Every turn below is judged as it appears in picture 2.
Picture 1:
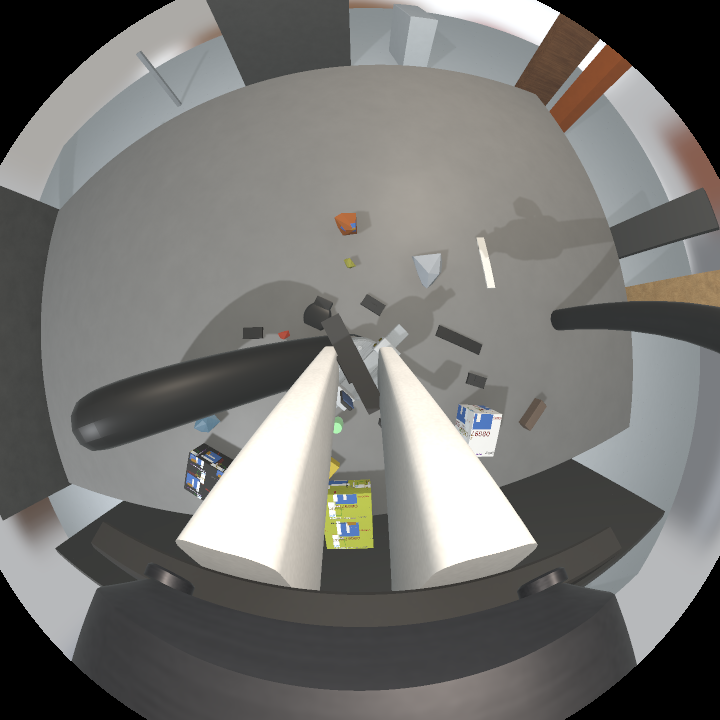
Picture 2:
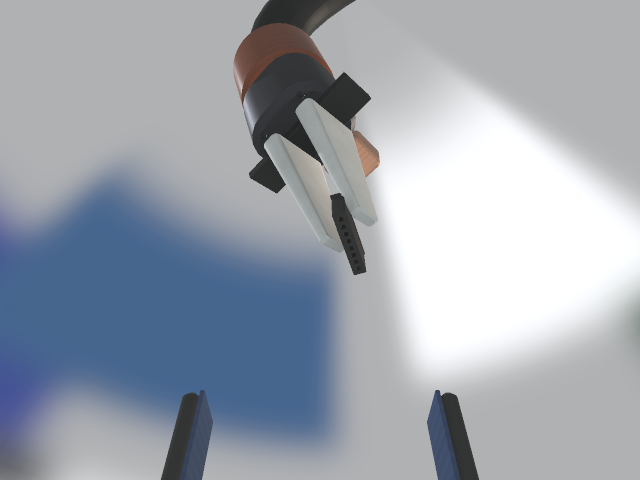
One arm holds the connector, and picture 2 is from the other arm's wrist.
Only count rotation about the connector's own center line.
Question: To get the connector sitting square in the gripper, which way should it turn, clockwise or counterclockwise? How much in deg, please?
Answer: Counterclockwise, 28 deg
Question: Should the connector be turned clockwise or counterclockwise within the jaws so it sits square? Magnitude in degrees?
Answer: Counterclockwise, 28 deg
